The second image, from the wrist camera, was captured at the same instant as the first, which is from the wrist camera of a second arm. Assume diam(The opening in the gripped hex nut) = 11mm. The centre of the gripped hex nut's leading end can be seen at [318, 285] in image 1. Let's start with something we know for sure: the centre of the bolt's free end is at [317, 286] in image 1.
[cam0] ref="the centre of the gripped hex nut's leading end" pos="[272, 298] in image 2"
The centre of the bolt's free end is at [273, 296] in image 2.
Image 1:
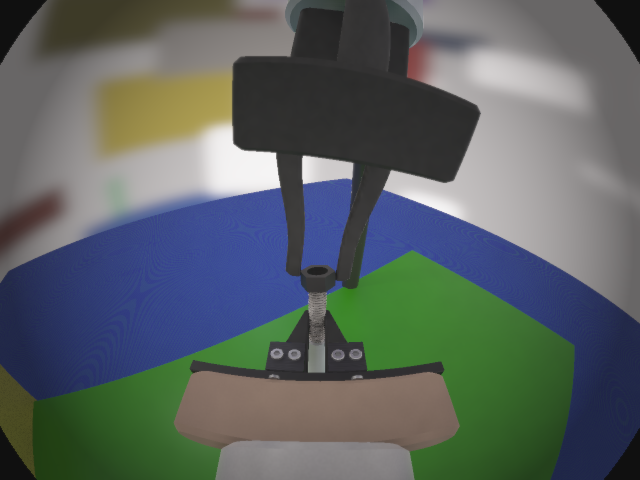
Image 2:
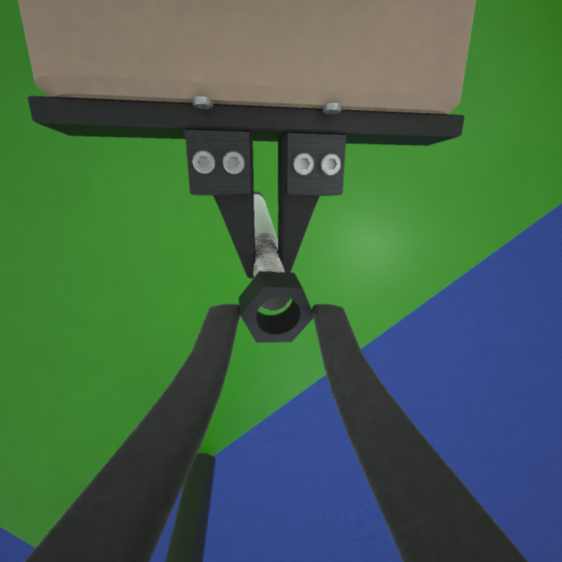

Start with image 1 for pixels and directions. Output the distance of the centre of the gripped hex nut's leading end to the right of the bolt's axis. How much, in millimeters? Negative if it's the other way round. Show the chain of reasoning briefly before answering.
Leading end at [318, 285], bolt at [317, 286]
Gap along the axis ≈ 0.7 mm
Pushed straight on, it lands at [318, 286]
Its miss has a component of 0.5 px right
Scale that way ≈ 1.89 px/mm
Offset = 0.5 / 1.89 = 0.3 mm
So: 0.3
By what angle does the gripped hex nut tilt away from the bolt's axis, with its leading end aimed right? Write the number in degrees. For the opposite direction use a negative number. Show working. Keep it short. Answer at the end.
Leading end at [318, 285]
10 mm back along its center line: [317, 268]
If it were straight, that would be at [318, 268]
The difference has a component of 1.3 px left
At about 1.95 px/mm, that's 1.3 / 1.95 = 0.7 mm
Its tail end leans asin(0.7 / 10) = 4° that way, so its leading end points right
So: 4
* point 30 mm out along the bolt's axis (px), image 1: [318, 231]
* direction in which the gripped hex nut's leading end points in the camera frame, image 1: [0.04, 0.96, 0.29]
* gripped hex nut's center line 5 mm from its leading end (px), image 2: [276, 308]
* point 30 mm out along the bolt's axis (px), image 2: [290, 385]
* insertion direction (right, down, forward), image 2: [-0.11, -0.46, 0.88]
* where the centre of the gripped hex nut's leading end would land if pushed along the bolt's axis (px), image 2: [272, 296]
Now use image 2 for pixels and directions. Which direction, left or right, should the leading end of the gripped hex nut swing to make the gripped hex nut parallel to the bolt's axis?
right
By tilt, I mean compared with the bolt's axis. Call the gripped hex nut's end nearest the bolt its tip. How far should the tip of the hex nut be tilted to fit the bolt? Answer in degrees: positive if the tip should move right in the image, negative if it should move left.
+4°
